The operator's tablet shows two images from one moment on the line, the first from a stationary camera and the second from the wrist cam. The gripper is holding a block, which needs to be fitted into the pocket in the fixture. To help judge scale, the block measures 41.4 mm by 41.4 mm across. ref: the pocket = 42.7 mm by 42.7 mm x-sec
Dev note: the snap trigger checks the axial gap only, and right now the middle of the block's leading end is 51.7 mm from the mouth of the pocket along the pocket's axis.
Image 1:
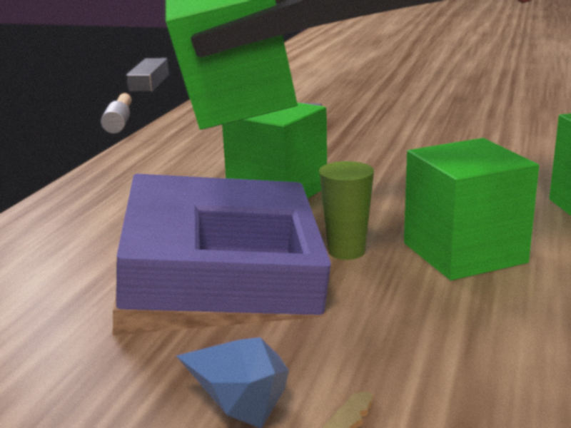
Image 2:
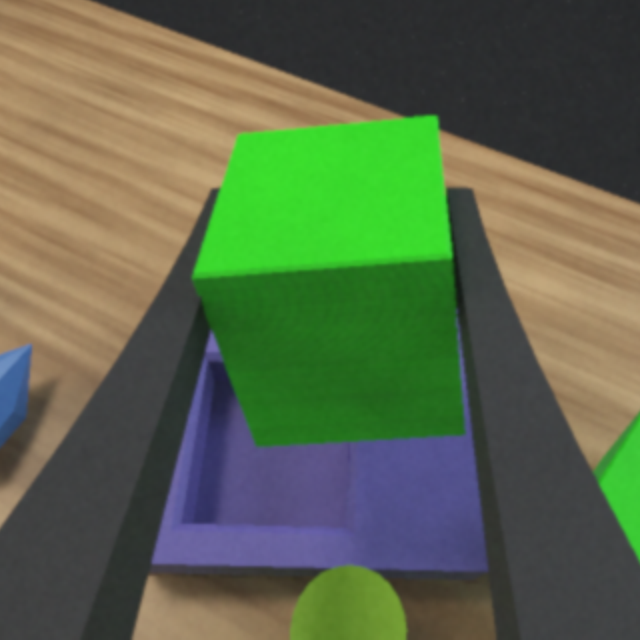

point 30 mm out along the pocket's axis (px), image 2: (266, 405)
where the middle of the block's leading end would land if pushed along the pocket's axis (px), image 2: (353, 422)
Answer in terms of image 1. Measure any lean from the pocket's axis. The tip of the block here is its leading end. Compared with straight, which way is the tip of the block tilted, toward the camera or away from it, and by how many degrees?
Away from the camera, 13°
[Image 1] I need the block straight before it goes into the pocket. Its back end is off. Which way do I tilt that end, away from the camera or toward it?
Away from the camera.
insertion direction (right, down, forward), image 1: [-0.10, 0.92, 0.38]
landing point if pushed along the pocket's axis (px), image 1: (235, 207)
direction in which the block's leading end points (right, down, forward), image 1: [0.20, 0.80, 0.57]
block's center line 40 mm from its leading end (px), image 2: (335, 219)
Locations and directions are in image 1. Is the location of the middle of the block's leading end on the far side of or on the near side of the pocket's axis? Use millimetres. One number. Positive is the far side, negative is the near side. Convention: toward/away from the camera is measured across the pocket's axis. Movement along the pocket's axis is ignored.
22
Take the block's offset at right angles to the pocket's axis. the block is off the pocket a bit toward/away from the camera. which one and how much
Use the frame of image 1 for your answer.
away, 22 mm
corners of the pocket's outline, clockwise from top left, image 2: (206, 358), (353, 364), (347, 526), (179, 522)
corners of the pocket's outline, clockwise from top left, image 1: (199, 206), (292, 210), (304, 251), (199, 247)
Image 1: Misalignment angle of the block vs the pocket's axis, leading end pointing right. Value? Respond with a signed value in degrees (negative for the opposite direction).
17
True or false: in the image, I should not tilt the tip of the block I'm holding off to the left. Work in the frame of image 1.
False
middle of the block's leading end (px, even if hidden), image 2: (363, 357)
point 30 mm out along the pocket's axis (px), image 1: (255, 162)
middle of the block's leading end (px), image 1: (244, 97)
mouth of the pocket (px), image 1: (249, 227)
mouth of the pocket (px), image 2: (272, 437)
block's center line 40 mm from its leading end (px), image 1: (221, 8)
